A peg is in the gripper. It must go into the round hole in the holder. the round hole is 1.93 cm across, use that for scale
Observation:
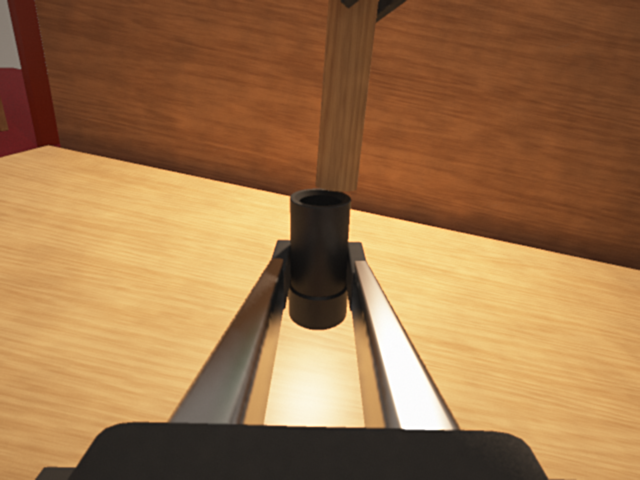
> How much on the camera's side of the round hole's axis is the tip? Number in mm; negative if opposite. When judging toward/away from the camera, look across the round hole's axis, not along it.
-4
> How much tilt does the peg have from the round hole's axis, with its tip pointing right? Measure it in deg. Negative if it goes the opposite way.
-3
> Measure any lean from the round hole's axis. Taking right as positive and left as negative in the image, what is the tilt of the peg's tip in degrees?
-3°
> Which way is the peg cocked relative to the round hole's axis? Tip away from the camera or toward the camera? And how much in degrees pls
Toward, 6°
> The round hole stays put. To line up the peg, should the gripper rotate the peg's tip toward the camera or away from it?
Rotate the tip 6° away from the camera.
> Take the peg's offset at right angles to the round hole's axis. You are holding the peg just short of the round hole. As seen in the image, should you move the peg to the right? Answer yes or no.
No
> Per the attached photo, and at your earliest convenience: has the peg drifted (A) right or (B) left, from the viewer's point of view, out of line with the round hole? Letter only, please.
A
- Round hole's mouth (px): (320, 197)
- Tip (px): (336, 186)
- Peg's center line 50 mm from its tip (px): (347, 64)
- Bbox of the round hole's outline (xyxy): [299, 190, 341, 204]
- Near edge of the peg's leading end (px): (336, 191)
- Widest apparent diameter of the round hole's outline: 43 px
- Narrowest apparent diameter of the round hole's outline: 13 px
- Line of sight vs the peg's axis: 79°
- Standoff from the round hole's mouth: 4 mm
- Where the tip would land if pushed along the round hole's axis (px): (335, 194)
